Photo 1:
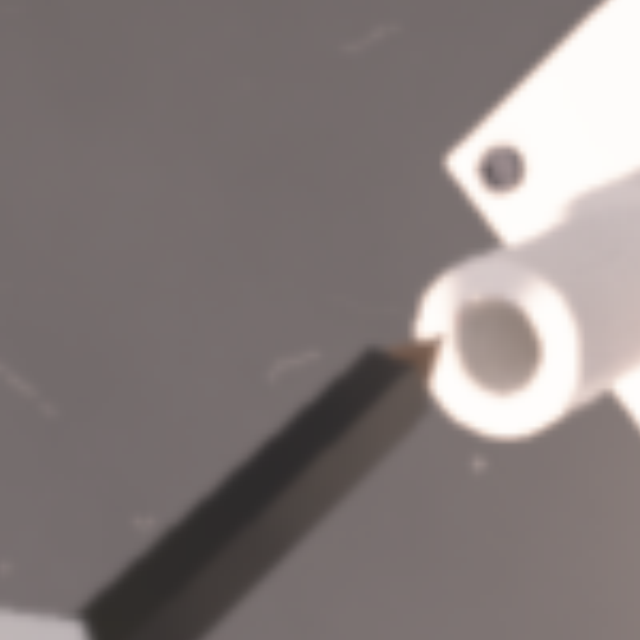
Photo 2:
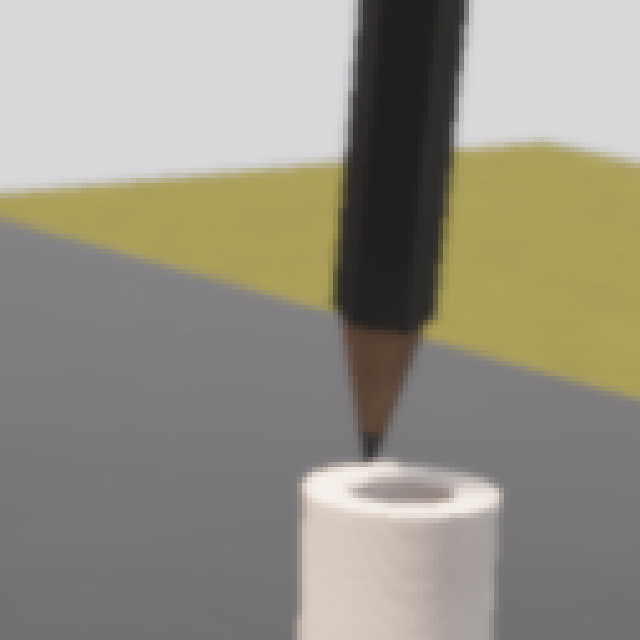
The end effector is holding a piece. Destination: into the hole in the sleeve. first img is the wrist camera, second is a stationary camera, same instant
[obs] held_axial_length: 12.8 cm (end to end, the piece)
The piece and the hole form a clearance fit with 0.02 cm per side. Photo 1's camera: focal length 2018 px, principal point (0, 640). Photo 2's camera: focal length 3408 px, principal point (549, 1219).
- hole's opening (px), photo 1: (495, 348)
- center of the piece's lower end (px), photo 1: (442, 337)
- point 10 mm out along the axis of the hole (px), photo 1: (435, 377)
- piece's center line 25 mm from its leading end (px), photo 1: (329, 444)
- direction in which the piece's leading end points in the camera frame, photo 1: [0.53, -0.47, 0.70]
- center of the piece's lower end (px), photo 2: (369, 463)
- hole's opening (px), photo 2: (401, 490)
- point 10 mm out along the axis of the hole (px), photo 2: (406, 371)
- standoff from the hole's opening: 1 mm
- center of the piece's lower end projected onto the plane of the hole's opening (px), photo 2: (368, 476)
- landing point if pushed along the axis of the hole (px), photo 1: (448, 334)
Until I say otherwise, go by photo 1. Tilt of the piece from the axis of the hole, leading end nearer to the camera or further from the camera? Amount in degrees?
7° further
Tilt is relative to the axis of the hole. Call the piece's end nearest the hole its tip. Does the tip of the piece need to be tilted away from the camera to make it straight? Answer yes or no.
no
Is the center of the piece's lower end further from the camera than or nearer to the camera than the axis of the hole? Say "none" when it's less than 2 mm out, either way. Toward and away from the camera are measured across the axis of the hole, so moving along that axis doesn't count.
further
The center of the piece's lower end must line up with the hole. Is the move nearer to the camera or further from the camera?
nearer
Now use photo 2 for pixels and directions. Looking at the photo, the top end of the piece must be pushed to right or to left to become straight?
left
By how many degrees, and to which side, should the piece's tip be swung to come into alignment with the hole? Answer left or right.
3 degrees, right
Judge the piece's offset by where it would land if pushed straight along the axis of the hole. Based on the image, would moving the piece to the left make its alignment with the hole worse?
Yes
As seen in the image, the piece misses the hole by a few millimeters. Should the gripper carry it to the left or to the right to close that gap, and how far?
To the right, 3 mm
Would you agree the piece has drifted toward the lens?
No
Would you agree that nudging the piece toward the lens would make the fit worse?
No
